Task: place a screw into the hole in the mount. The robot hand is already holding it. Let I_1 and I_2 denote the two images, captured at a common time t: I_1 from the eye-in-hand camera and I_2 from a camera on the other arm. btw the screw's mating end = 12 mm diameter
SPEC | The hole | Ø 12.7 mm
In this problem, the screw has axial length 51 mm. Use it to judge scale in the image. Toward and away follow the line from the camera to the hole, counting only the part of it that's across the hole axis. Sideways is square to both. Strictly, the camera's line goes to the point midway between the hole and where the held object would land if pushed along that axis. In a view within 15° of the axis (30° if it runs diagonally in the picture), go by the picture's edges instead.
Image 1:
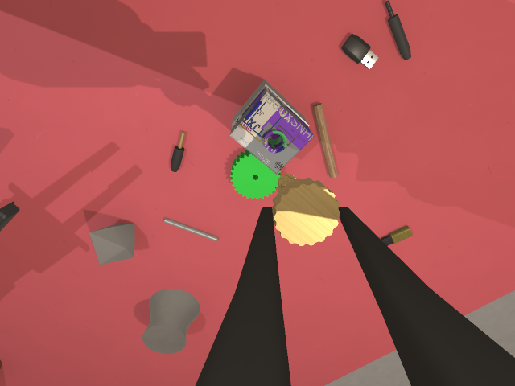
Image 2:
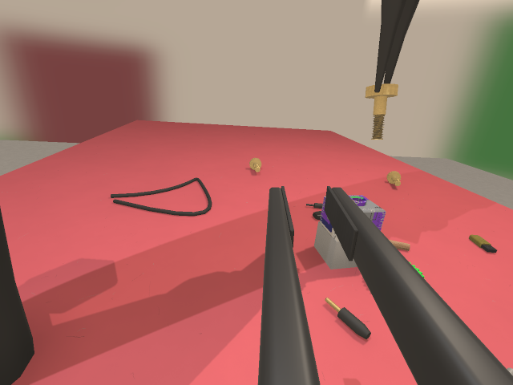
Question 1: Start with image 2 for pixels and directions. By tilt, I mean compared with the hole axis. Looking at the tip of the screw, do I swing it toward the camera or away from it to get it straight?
Away

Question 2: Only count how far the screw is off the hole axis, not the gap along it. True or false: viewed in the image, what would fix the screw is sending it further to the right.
False

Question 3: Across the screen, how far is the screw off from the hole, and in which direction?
4.2 mm to the right

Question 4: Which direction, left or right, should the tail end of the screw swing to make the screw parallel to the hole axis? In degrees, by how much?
Right, 8°

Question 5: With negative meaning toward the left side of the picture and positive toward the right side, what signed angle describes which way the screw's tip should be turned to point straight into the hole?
-8°

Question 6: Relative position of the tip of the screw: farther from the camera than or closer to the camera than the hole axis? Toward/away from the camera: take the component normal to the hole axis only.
Farther

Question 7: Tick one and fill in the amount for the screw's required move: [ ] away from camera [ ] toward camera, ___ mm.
Toward camera, 2.4 mm
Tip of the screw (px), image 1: (286, 182)
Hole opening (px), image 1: (275, 142)
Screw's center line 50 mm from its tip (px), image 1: (306, 215)
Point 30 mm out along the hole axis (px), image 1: (277, 155)
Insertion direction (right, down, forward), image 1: [0.00, -0.46, 0.89]
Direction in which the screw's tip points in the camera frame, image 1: [-0.08, -0.31, 0.95]
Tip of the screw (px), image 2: (377, 139)
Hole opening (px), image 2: (358, 198)
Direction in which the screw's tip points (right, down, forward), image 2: [0.02, 0.97, 0.23]
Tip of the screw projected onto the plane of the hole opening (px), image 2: (362, 199)
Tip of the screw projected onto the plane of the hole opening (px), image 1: (279, 146)
